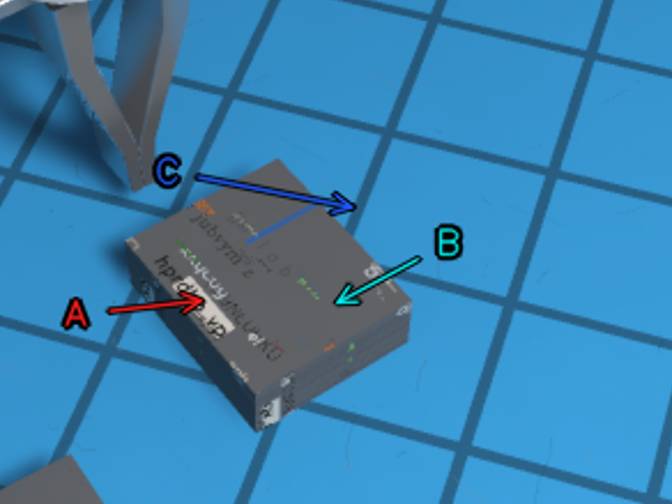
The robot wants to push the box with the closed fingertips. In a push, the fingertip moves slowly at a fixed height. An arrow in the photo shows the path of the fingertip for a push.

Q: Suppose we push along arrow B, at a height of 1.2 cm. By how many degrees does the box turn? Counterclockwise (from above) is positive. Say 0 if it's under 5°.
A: -8
